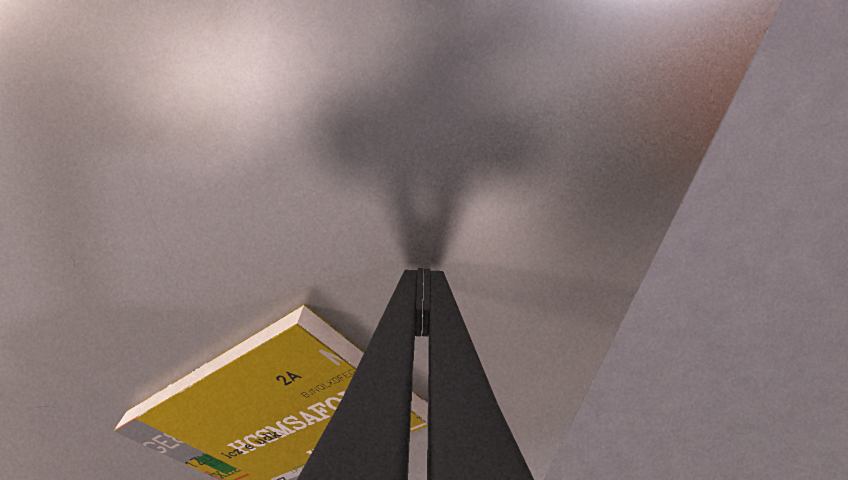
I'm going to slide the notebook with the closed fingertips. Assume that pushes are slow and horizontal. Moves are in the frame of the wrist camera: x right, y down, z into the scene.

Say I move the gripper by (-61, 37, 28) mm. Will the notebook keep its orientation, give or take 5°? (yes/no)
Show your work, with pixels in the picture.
The push goes from (423, 281) to (283, 359).
In the picture, it goes mostly left.
The center of mass is at (271, 417).
The push's line passes above the center of mass.
Pushing left, above the center of mass, turns it counterclockwise.
Answer: no

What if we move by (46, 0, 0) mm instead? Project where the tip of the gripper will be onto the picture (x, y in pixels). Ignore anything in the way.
(551, 281)
